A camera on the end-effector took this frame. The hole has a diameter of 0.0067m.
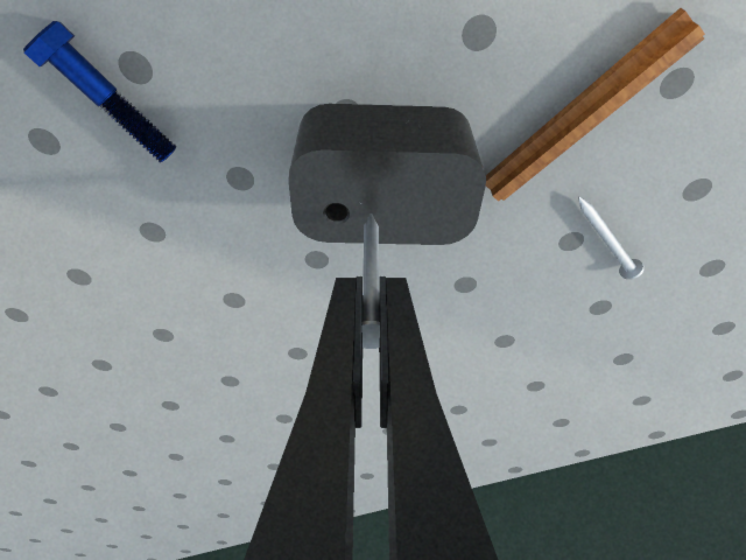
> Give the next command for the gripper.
Shift the gripped pin 10.4 mm left. Then slide it straight in.

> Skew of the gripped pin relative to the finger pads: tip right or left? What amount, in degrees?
0°

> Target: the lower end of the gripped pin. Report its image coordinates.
(371, 214)

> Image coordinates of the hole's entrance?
(336, 213)

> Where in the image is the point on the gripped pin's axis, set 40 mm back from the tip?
(371, 313)

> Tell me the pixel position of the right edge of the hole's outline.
(347, 214)

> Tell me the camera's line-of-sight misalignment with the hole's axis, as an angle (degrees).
37°

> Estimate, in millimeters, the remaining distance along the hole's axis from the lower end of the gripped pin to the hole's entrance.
0.1 mm

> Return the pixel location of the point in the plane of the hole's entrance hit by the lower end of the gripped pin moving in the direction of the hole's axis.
(371, 213)
